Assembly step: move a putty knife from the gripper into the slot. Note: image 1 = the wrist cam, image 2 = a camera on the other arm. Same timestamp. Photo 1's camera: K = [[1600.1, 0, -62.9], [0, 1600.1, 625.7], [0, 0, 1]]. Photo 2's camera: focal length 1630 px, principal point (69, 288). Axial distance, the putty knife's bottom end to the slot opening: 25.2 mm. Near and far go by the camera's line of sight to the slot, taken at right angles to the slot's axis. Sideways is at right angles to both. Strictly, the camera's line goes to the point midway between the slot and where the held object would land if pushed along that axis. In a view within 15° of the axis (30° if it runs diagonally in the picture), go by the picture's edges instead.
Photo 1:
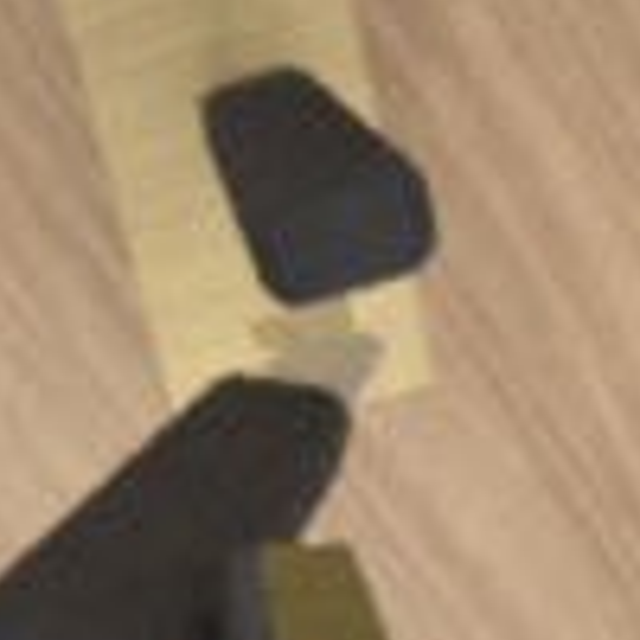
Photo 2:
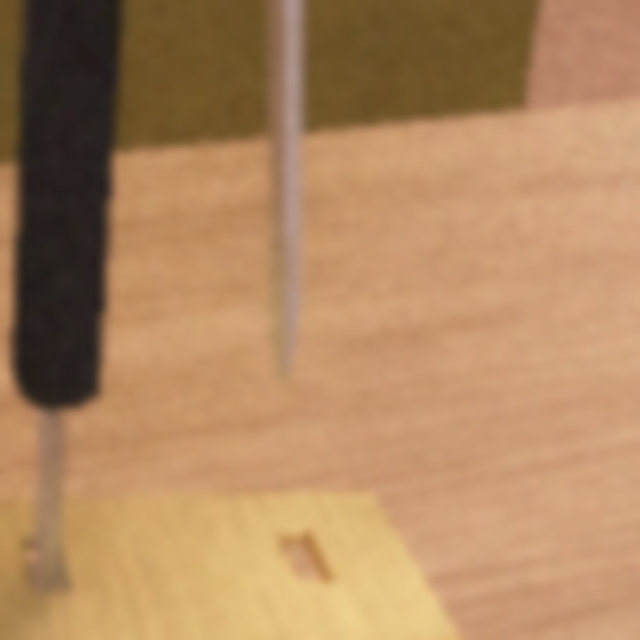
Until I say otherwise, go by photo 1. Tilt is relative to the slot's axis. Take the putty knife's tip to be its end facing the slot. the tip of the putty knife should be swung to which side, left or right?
left
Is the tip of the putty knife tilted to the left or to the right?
The tip is tilted to the right.
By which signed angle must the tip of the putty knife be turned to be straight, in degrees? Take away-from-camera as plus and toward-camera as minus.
-12°
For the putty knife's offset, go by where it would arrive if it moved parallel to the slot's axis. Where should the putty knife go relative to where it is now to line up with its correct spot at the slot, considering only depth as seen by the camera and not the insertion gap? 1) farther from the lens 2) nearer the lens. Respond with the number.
1
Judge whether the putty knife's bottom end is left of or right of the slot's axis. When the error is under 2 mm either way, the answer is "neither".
right
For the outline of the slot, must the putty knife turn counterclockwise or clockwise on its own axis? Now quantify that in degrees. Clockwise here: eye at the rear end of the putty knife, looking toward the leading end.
22 degrees counterclockwise
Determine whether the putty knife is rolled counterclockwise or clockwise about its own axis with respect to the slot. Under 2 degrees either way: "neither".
clockwise
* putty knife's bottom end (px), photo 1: (350, 333)
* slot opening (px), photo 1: (301, 324)
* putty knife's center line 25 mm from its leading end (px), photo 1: (325, 363)
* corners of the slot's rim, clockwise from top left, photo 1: (256, 323), (342, 298), (347, 324), (262, 348)
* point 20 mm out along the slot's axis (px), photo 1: (316, 357)
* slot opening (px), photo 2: (302, 554)
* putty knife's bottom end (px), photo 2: (285, 373)
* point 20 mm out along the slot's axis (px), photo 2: (316, 424)
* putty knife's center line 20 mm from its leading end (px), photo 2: (285, 251)
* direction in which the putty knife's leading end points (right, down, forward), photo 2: [0.08, 0.81, 0.58]
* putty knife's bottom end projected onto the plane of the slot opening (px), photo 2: (269, 537)
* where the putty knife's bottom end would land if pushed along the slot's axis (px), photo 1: (328, 293)
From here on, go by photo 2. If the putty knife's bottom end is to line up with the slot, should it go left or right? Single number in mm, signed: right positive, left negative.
4.9
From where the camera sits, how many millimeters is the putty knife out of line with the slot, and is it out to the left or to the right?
4.9 mm, to the left
